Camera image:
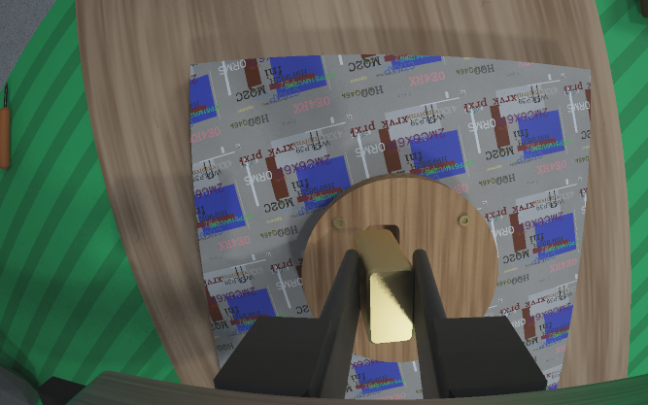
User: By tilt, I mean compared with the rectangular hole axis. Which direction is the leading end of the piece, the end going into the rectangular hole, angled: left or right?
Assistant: left
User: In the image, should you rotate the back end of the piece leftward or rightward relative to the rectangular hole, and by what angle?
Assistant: Leftward, 5.9°
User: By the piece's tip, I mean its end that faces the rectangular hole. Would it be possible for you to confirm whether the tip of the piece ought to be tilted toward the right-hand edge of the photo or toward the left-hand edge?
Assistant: It ought to be tilted toward the right-hand edge.
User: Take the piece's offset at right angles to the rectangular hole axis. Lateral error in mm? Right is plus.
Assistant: -4.5 mm
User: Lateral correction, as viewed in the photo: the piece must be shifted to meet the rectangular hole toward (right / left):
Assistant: Right
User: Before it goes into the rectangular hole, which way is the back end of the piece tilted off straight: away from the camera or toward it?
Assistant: The back end is tilted 4.0° away from the camera.
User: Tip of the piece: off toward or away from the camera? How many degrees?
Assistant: Toward, 4.0°
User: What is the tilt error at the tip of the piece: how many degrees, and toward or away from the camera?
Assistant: 4.0° toward the camera
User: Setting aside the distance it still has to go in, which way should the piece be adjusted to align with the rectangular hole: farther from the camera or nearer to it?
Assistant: Farther
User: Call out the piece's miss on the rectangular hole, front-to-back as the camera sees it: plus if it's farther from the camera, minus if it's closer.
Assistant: -5.5 mm
